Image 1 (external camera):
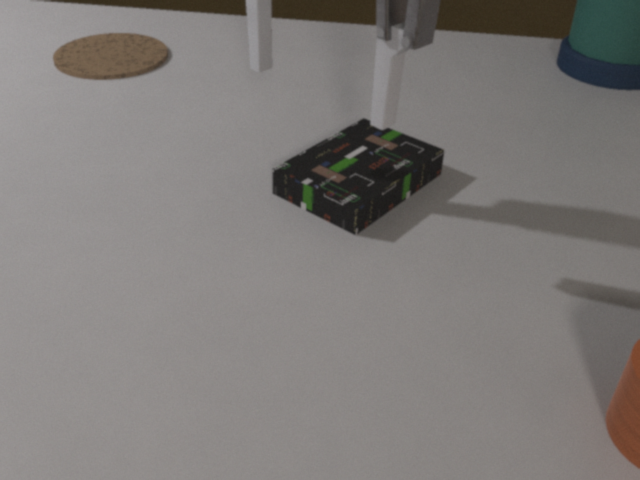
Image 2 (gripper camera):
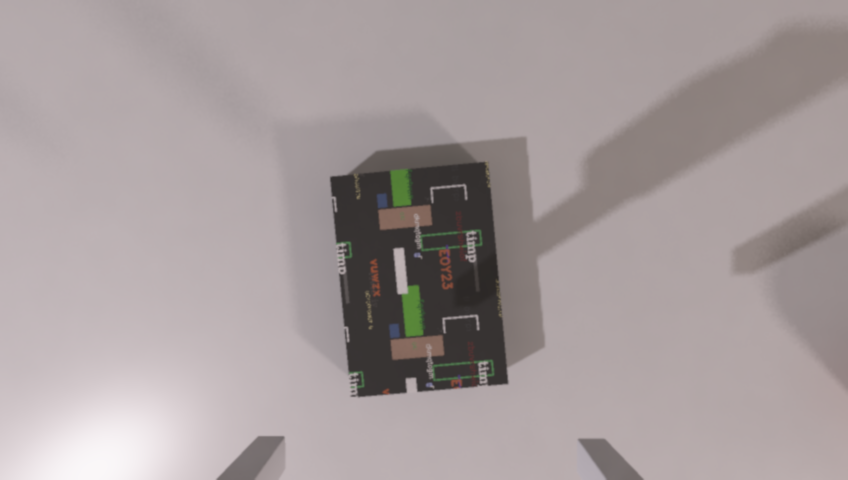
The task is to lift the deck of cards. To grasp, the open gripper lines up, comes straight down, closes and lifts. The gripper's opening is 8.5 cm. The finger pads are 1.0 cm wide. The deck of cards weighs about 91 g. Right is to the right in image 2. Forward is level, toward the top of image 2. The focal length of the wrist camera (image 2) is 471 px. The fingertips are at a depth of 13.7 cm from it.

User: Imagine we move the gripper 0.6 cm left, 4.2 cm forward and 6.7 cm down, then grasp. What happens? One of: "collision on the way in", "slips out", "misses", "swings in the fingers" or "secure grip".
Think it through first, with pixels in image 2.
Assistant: Open fingertips: [318, 284] and [515, 285]
Their height above the table: 1.1 cm
Way in: clear.
The fingers overlap it by 0.8 cm from their tips.
Width at the pads: 6.6 cm
Once gripped, the pads press on it about 5° from head-on.
Weight: about 91 g
Center of mass: [419, 278], 0.3 cm horizontally from the middle of where it's gripped
The pads can hold that.
Answer: secure grip
